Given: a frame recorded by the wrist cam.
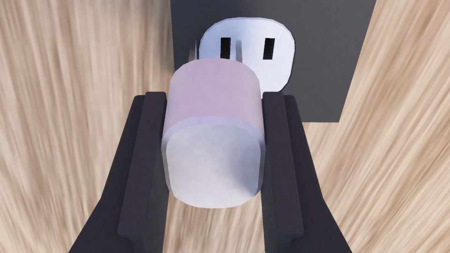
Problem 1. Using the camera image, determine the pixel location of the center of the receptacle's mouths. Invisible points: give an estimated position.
(246, 62)
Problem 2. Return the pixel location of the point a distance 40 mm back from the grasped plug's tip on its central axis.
(213, 166)
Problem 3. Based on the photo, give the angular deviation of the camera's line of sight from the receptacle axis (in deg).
38°
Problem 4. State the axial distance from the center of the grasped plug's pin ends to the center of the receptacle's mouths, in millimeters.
2.2 mm
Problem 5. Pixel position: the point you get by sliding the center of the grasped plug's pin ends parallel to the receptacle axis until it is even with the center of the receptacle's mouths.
(216, 58)
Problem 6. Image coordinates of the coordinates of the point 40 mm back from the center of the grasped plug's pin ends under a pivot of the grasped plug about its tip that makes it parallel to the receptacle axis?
(218, 169)
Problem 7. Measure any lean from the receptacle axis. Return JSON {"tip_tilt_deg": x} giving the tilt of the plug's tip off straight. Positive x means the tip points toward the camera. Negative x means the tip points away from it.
{"tip_tilt_deg": -2}
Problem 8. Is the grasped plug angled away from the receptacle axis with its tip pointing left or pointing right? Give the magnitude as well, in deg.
Right, 1°
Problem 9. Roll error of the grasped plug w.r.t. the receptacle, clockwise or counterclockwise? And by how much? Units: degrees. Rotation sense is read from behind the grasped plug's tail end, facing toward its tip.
Counterclockwise, 2°
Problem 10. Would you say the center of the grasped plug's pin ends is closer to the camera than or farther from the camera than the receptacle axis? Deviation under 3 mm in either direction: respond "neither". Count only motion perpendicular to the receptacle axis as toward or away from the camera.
neither
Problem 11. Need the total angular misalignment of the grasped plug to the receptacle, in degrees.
2°
